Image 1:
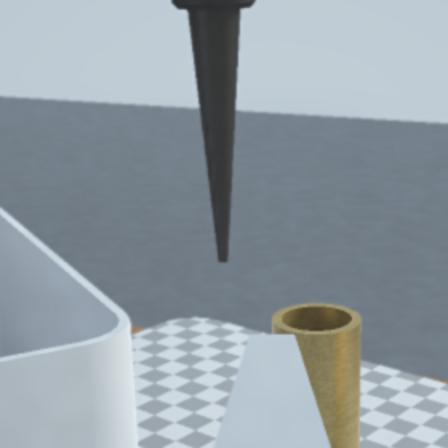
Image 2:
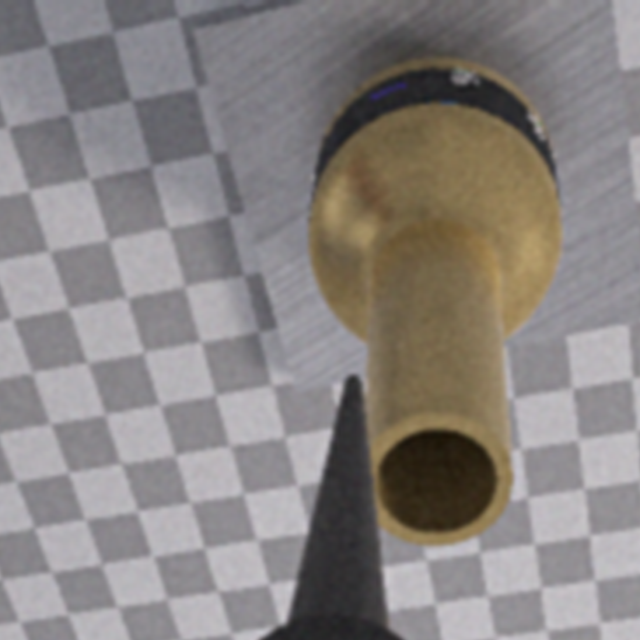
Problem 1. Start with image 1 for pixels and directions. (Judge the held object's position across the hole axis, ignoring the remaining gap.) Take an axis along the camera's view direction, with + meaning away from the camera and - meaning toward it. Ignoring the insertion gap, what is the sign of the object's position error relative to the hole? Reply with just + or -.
+
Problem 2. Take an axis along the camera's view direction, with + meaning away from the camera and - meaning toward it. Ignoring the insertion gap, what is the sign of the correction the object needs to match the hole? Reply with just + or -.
-
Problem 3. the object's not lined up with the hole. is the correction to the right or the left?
to the right
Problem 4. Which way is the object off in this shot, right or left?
It's off to the left.
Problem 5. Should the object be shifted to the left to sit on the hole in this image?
No
